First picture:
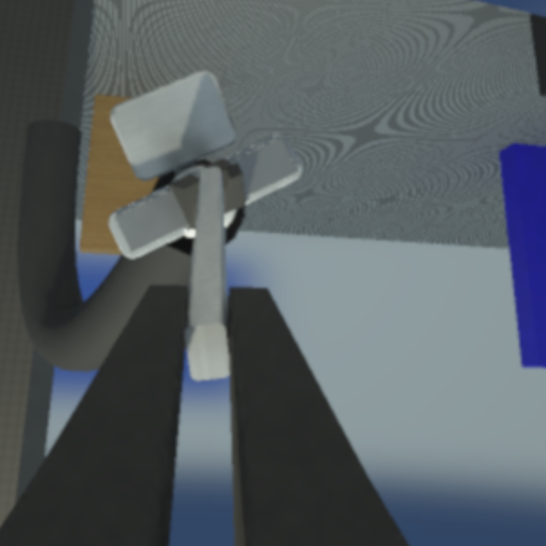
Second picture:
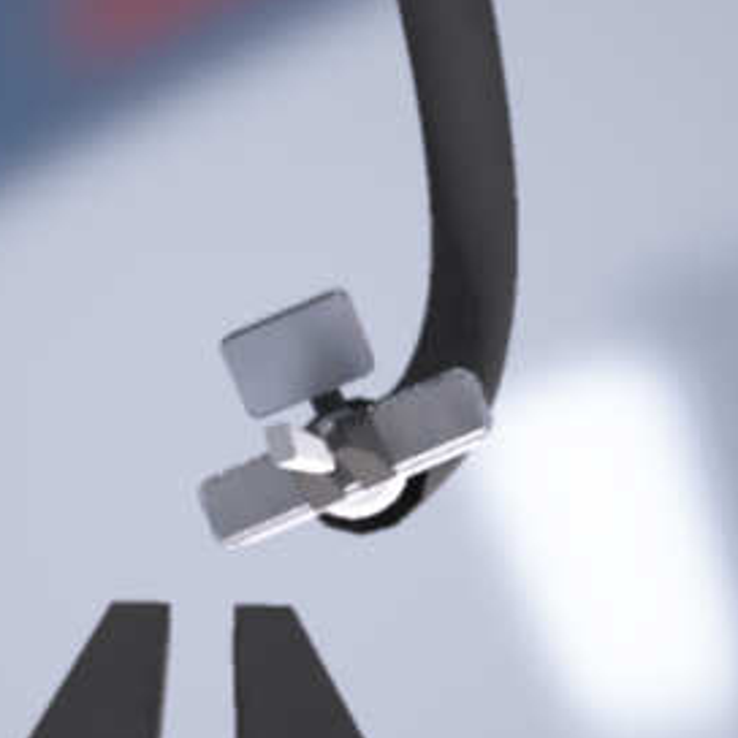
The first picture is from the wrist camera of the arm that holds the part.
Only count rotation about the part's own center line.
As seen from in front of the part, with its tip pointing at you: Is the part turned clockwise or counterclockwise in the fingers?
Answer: Clockwise
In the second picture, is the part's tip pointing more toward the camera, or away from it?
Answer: Toward
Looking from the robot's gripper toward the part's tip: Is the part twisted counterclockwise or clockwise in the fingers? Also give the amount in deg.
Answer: 8° counterclockwise
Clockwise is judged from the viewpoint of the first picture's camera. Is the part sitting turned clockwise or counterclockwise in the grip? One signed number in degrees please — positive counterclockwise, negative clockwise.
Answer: 8
